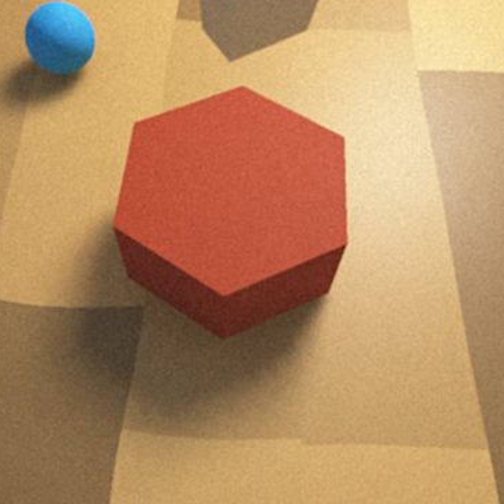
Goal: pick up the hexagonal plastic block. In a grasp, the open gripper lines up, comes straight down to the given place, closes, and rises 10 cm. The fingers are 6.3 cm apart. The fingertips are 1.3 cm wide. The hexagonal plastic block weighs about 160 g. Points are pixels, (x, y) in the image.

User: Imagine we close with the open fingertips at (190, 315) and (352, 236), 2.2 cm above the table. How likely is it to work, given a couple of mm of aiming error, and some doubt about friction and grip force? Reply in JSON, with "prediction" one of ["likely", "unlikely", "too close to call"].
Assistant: {"prediction": "too close to call"}
